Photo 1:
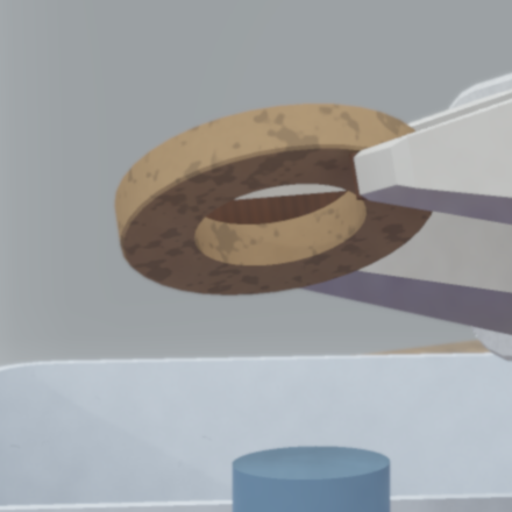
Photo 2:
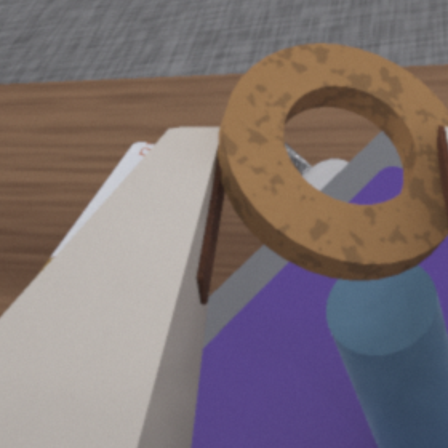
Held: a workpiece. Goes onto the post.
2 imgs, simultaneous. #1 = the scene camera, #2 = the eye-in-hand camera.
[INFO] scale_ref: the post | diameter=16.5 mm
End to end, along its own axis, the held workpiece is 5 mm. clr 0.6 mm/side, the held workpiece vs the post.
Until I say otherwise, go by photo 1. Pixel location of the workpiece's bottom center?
x=281, y=226

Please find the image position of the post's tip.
x=311, y=462

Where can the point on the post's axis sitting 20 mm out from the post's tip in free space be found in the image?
x=310, y=272

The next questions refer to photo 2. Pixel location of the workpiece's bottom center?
x=340, y=162

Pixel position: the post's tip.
x=380, y=303

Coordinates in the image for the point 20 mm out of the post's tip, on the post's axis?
x=350, y=210

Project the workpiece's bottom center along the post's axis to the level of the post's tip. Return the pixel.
x=378, y=280

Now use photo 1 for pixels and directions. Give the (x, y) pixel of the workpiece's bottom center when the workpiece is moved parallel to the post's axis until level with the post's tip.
x=282, y=468

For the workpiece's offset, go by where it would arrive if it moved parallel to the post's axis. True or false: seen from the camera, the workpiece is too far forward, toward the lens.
True

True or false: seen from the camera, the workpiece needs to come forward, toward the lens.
False

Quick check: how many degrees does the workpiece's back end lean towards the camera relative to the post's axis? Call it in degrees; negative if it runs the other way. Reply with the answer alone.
-32.1

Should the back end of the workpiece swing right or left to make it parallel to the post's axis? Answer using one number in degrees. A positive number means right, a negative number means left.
9.1

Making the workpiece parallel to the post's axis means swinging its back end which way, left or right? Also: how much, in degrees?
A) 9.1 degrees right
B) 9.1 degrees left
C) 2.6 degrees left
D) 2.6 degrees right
A

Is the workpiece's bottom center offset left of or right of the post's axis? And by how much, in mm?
left, 2.9 mm

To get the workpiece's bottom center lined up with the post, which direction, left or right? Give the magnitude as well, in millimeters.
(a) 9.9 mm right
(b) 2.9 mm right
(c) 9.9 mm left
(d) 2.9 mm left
b
